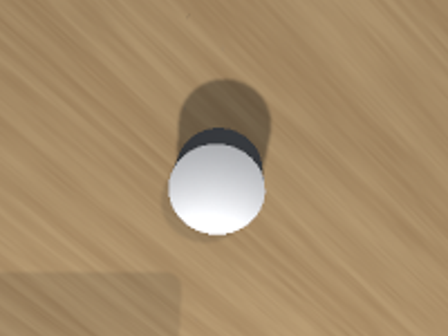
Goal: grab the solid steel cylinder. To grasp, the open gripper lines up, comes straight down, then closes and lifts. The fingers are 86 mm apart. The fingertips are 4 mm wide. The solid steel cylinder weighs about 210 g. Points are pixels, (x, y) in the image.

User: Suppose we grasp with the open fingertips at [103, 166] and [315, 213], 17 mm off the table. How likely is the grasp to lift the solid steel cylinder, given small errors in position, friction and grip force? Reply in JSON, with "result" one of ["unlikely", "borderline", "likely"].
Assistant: {"result": "likely"}
